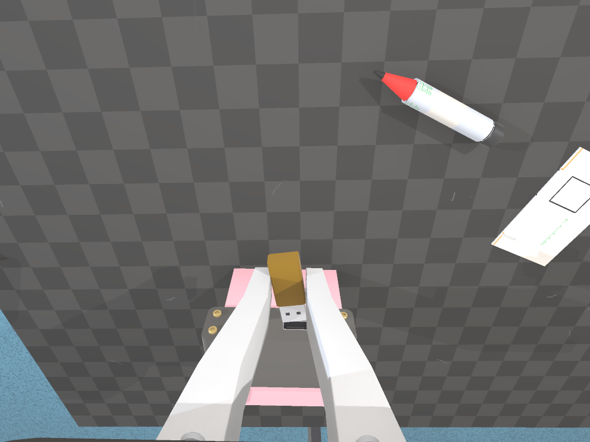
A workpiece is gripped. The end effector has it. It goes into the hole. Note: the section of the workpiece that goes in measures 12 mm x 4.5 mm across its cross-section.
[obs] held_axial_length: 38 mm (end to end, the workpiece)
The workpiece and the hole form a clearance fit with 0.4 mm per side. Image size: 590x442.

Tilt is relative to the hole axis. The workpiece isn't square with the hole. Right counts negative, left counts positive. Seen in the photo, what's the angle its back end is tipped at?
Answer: 9°
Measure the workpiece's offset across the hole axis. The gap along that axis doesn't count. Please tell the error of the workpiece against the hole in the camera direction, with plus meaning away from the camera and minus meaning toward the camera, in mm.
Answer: -6.3 mm
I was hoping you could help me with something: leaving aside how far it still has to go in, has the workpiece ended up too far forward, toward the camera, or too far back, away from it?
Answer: forward
